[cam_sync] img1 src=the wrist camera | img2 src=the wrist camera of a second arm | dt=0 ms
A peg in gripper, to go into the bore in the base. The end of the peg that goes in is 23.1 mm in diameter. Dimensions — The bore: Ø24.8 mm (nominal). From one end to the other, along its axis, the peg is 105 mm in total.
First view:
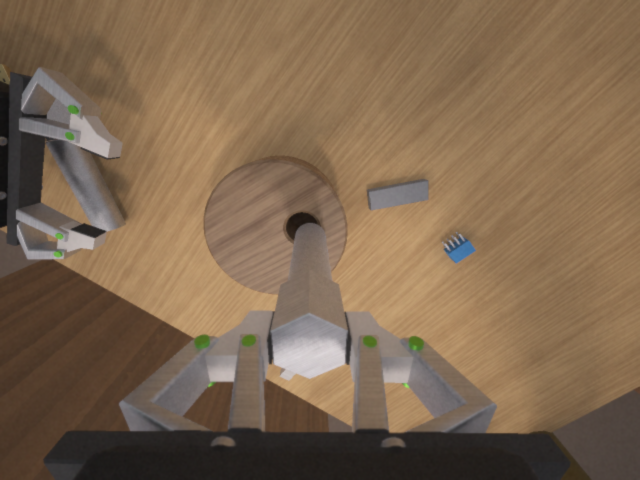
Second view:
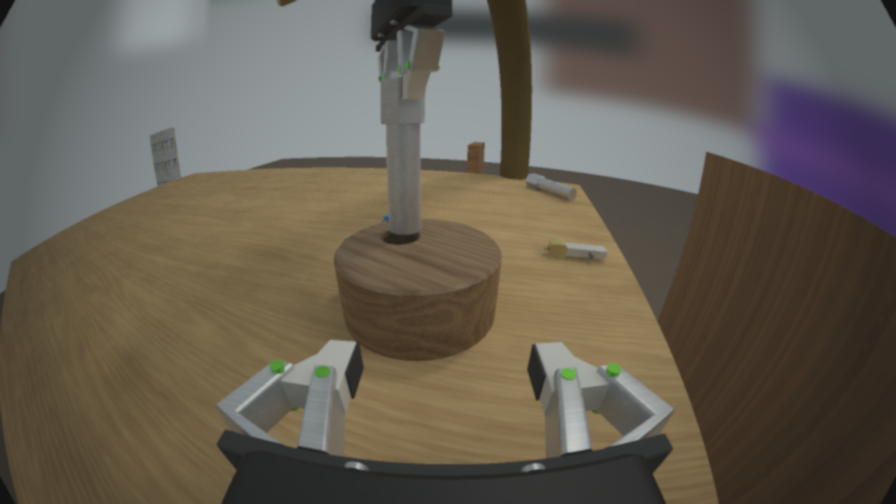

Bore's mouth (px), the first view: [302, 228]
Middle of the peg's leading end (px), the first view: [310, 237]
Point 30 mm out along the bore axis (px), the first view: [300, 244]
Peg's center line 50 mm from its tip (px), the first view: [310, 270]
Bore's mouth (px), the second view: [400, 236]
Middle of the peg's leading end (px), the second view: [405, 228]
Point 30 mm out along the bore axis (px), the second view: [398, 195]
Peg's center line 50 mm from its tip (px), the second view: [403, 160]
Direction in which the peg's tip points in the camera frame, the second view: [-0.02, 0.90, 0.43]
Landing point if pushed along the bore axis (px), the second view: [405, 232]
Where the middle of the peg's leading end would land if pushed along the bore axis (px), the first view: [310, 236]
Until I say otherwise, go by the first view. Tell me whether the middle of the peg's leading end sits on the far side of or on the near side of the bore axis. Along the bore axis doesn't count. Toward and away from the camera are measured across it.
Far side
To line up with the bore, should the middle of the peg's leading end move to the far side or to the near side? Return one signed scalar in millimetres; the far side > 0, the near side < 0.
-5.7
